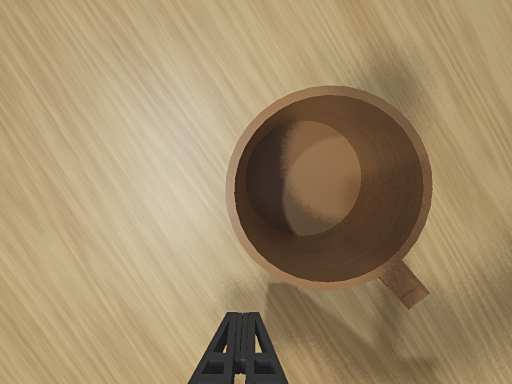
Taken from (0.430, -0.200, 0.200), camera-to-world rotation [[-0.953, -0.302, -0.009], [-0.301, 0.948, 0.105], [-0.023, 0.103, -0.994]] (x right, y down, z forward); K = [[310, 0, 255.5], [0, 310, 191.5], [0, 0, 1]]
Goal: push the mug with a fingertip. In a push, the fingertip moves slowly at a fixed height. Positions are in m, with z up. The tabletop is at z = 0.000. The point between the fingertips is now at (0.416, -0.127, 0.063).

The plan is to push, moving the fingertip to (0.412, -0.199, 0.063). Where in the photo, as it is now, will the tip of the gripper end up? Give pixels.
(299, 173)

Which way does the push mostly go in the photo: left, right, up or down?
up

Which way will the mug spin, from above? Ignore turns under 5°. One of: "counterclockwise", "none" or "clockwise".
clockwise

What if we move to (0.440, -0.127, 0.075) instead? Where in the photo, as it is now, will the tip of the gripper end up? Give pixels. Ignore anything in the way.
(187, 316)

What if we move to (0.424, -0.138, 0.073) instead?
(231, 301)
